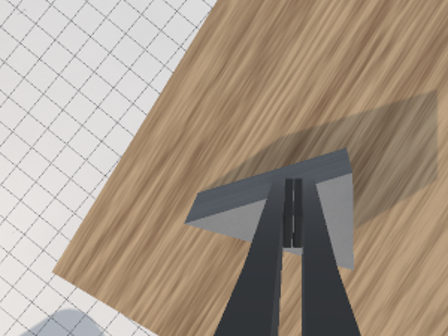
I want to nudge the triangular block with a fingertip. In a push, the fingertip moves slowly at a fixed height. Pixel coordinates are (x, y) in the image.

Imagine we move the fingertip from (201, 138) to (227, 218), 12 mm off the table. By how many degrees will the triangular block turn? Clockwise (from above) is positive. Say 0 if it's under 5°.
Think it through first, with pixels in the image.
In the image, it goes mostly down.
The center of mass is at (296, 206). Projected to the push's height, it's at (297, 202).
The push's line passes left of the center of mass.
Pushing down, left of the center of mass, turns it counterclockwise.
Answer: -25
